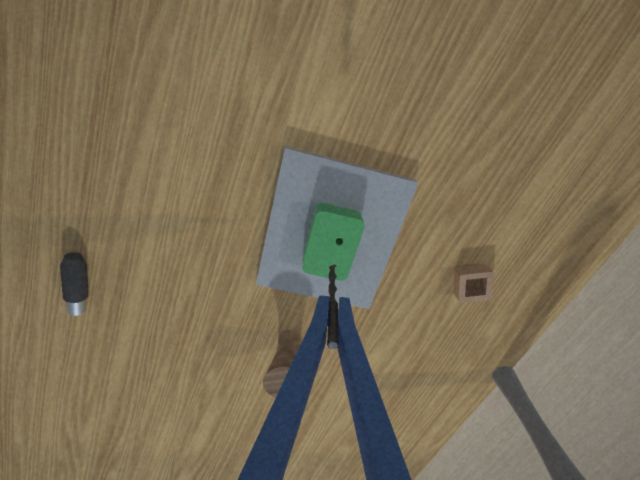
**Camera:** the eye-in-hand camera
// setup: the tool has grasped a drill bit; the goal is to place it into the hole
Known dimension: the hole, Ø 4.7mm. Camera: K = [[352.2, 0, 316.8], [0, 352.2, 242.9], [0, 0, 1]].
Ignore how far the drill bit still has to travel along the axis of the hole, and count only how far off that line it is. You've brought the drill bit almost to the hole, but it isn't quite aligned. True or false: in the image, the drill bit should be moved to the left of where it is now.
False

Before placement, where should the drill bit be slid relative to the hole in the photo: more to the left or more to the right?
It should be slid more to the right.

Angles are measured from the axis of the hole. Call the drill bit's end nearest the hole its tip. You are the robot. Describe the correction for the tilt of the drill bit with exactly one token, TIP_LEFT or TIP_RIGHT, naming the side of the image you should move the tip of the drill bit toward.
TIP_LEFT

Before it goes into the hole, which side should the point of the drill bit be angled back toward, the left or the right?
It should be angled back toward the left.

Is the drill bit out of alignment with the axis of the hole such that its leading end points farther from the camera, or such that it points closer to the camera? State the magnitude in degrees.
closer, 1 deg

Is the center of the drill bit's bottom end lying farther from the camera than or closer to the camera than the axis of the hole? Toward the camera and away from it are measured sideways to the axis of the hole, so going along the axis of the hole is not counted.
closer
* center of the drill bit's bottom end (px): (332, 266)
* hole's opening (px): (339, 241)
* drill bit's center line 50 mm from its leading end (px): (332, 334)
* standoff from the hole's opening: 35 mm
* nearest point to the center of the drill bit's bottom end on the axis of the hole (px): (343, 271)
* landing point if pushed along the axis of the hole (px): (330, 237)
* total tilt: 3 deg
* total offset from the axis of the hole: 6 mm
